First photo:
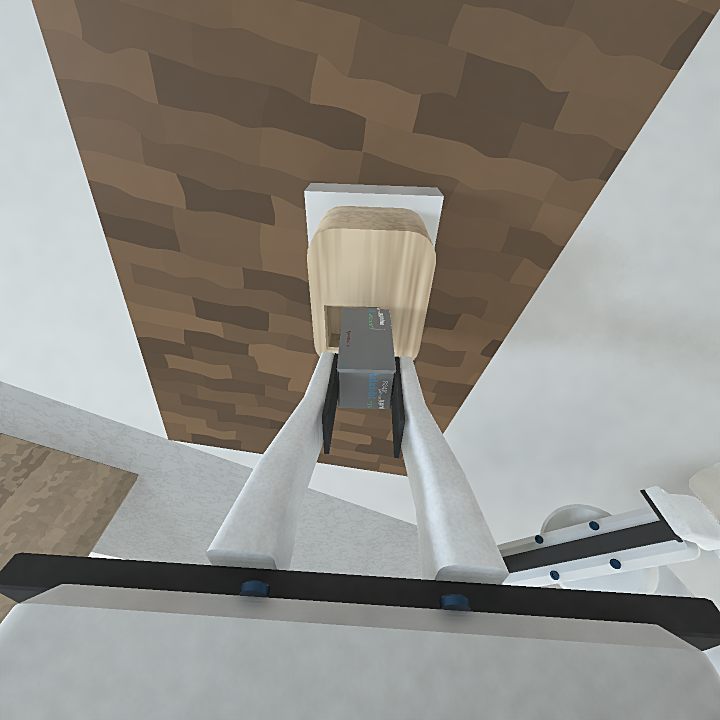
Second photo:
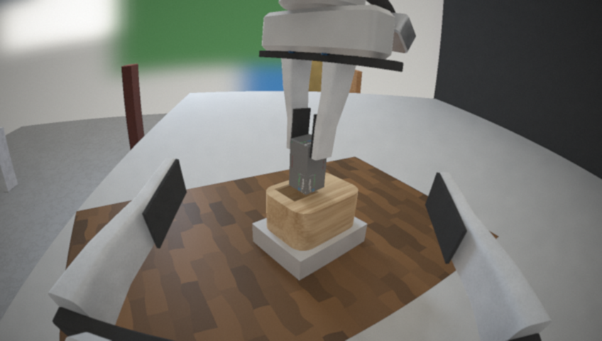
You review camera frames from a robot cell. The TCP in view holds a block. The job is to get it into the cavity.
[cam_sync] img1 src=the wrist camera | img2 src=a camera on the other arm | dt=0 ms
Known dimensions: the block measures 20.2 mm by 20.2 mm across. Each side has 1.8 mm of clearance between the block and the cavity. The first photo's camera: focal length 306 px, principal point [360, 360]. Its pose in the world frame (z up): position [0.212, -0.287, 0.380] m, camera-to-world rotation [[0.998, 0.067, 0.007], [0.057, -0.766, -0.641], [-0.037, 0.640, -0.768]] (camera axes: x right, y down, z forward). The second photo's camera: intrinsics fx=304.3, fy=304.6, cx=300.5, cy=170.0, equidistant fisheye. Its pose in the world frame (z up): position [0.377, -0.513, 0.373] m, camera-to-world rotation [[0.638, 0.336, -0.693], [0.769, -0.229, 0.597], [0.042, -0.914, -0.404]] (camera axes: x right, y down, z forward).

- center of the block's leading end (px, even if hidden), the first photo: [365, 326]
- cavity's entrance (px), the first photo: [352, 329]
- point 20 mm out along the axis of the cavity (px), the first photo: [349, 356]
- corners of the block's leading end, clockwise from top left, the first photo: [345, 308], [387, 309], [384, 343], [345, 342]
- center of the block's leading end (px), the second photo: [306, 186]
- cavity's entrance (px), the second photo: [296, 190]
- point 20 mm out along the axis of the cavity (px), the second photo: [297, 168]
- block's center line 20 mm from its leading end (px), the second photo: [307, 164]
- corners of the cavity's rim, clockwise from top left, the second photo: [276, 189], [297, 181], [316, 191], [294, 200]
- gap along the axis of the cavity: 4.5 mm
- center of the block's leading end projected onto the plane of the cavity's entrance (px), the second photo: [306, 191]
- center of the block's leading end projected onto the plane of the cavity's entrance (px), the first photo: [365, 321]
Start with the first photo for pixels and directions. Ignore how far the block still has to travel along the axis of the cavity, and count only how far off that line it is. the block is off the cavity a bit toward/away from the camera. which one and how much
toward, 5.3 mm
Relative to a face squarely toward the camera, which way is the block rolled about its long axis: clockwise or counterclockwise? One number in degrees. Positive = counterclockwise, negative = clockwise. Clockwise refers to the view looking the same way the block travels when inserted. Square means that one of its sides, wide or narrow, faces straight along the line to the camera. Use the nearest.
-2
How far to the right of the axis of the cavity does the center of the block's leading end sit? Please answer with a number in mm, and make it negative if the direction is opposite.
6.1
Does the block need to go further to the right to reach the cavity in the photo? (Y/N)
N
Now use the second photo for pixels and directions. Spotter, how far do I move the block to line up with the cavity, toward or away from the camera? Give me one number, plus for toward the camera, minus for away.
-1.2 mm
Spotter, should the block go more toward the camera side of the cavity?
No
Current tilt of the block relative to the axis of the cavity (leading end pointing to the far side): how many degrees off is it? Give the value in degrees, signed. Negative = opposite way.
2
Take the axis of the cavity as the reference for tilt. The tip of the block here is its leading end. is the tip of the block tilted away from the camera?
yes
